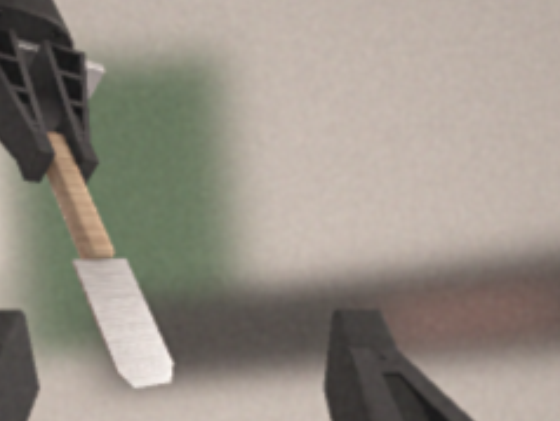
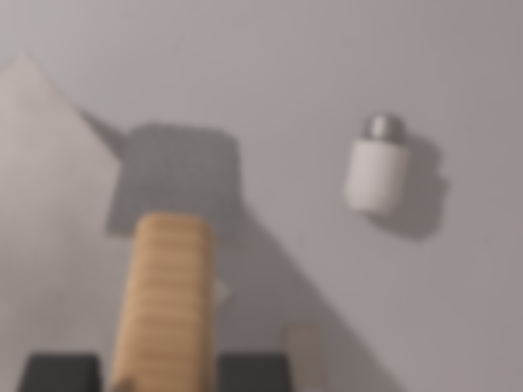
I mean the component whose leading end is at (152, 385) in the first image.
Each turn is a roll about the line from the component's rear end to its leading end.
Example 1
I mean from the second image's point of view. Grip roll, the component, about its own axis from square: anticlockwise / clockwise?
clockwise
